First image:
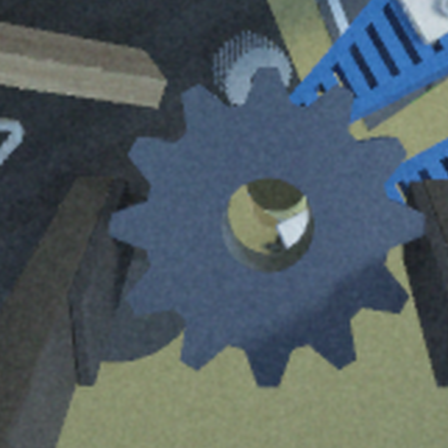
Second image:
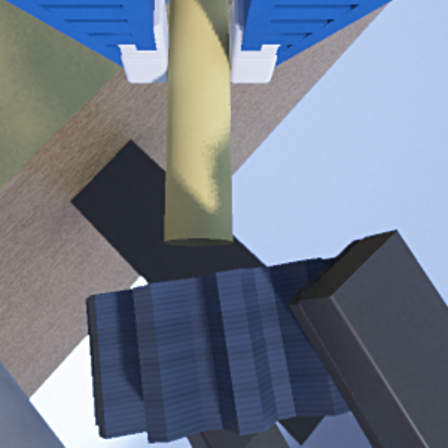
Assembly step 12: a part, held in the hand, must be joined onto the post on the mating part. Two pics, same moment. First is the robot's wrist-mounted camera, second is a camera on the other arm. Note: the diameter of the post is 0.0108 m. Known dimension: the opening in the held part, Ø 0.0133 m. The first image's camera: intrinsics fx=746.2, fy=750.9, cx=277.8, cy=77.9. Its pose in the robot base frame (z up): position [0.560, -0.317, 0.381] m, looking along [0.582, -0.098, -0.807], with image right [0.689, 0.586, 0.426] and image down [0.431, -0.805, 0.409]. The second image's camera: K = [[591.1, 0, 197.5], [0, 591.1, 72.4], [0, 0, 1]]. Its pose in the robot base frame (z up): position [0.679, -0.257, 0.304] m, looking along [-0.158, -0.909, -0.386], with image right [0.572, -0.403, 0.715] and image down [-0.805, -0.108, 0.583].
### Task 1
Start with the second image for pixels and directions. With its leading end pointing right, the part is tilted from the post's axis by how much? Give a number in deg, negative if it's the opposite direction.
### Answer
-8
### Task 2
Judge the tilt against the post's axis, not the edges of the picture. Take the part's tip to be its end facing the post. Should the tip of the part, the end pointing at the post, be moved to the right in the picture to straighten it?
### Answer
Yes
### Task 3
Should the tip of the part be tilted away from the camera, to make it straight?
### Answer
Yes
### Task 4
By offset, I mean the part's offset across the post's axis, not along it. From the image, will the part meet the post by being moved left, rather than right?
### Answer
Yes
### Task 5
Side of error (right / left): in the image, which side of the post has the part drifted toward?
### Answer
Right
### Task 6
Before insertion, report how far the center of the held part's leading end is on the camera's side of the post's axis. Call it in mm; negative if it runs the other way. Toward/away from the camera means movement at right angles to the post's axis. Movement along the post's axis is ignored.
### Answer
-3.8
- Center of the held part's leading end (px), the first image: [268, 212]
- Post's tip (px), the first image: [276, 180]
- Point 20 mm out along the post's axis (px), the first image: [271, 169]
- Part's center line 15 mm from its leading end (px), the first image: [268, 222]
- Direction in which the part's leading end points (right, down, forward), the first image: [-0.01, 0.07, 1.00]
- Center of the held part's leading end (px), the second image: [226, 276]
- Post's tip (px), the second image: [198, 242]
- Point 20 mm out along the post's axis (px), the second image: [198, 385]
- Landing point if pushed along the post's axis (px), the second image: [226, 245]
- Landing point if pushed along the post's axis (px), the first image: [269, 213]
